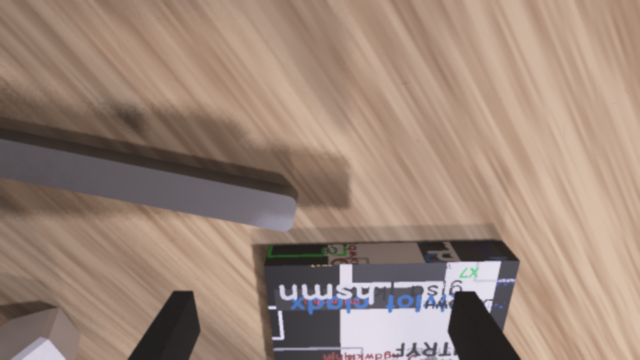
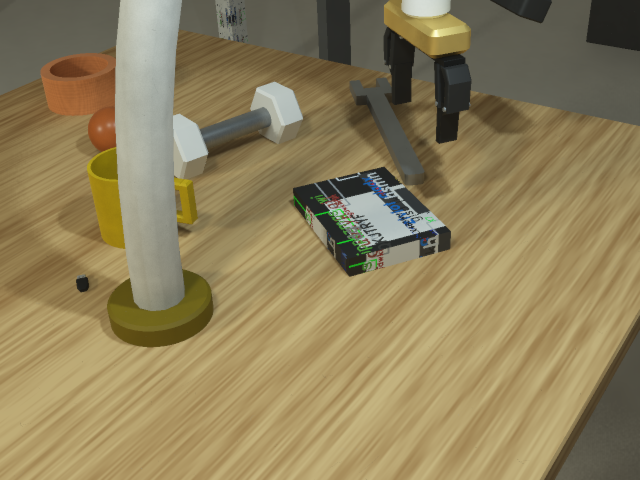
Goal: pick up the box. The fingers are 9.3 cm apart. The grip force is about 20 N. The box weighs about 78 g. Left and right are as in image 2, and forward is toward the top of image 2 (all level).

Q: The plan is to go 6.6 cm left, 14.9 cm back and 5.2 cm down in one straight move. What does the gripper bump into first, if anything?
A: Nothing
